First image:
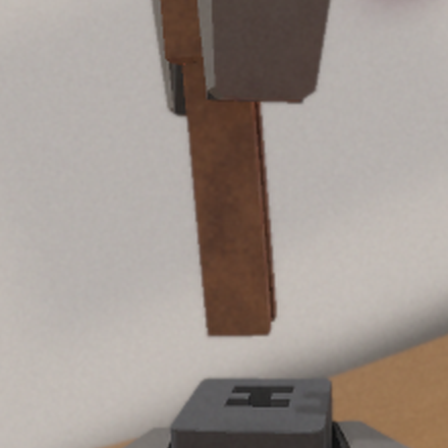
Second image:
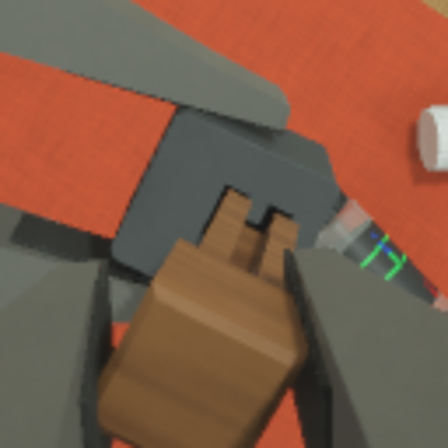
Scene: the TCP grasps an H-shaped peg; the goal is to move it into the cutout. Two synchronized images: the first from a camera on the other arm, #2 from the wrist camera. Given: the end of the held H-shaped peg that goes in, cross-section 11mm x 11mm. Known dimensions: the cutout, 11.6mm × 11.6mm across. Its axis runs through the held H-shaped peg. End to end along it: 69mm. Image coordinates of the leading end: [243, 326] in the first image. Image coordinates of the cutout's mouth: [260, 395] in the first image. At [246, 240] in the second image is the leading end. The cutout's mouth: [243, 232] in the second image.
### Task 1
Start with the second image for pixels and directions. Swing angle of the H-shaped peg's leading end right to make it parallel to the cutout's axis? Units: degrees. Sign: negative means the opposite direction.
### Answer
-4

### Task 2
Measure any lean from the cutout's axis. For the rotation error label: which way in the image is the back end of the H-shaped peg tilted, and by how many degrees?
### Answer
Left, 4°

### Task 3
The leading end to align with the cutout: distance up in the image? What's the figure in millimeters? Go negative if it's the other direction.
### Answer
-2.5

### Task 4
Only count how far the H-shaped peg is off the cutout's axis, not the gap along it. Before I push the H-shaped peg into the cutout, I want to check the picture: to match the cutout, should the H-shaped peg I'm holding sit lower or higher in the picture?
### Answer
lower

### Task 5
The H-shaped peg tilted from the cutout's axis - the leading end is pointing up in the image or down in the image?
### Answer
Down

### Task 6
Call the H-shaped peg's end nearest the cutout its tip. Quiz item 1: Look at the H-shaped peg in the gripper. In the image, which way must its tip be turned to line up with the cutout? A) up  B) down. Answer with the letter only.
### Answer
A

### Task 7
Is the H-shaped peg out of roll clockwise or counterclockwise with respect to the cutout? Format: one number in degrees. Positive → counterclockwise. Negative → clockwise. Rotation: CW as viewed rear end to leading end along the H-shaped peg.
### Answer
-1

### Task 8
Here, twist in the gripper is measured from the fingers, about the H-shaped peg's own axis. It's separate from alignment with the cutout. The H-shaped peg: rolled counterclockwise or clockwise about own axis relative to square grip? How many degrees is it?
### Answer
Clockwise, 30°
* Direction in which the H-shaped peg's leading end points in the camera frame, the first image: [0.08, 0.99, 0.11]
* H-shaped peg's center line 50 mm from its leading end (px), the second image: [210, 337]
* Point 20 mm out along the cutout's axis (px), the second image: [242, 269]
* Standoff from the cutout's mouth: 13.6 mm
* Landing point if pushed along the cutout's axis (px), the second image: [246, 216]
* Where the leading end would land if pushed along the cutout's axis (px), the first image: [246, 396]
